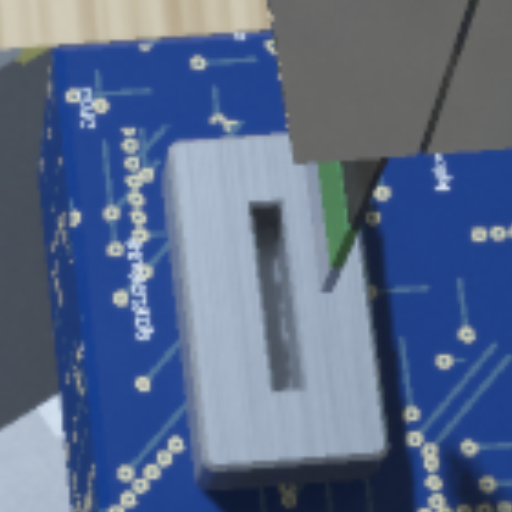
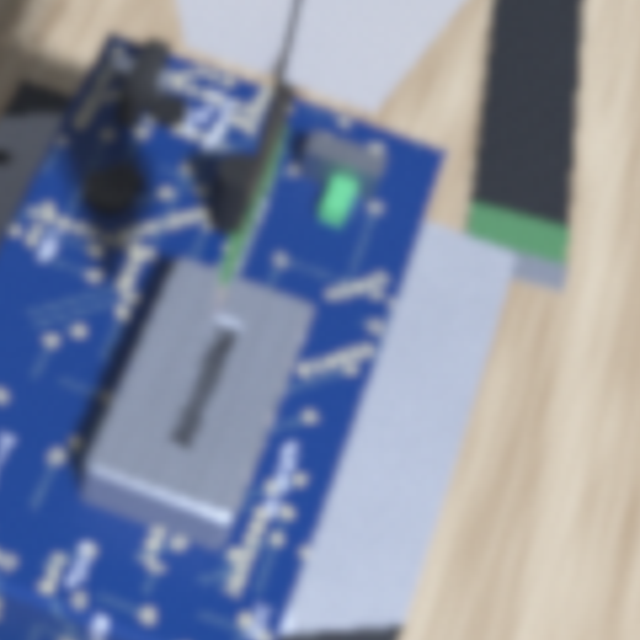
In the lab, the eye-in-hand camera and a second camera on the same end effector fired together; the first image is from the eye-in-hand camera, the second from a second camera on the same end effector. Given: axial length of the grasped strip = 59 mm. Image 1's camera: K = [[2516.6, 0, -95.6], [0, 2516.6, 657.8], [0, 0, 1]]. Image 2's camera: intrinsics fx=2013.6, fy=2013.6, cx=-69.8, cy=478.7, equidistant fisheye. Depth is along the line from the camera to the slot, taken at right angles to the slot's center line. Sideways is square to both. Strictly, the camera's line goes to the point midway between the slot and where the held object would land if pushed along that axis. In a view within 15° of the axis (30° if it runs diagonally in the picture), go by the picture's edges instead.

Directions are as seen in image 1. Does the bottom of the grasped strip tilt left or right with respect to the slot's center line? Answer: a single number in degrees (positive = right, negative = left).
0

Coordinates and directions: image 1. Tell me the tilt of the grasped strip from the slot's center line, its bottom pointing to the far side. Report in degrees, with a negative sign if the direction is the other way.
0
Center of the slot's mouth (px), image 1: [277, 295]
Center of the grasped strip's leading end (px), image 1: [314, 200]
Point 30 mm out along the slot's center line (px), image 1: [349, 109]
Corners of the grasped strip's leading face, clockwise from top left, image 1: [297, 110], [309, 109], [332, 291], [320, 292]
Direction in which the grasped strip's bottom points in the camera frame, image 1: [0.00, 0.23, 0.97]
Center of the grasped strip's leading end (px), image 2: [238, 258]
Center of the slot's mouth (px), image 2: [204, 381]
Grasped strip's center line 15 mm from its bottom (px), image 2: [273, 131]
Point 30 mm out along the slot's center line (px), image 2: [269, 147]
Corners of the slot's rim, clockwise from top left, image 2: [217, 318], [239, 326], [190, 446], [167, 438]
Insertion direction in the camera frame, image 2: [-0.05, 0.54, 0.84]
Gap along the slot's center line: 16.8 mm
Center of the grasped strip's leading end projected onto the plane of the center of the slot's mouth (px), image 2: [204, 381]
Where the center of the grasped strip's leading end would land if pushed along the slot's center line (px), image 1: [277, 295]
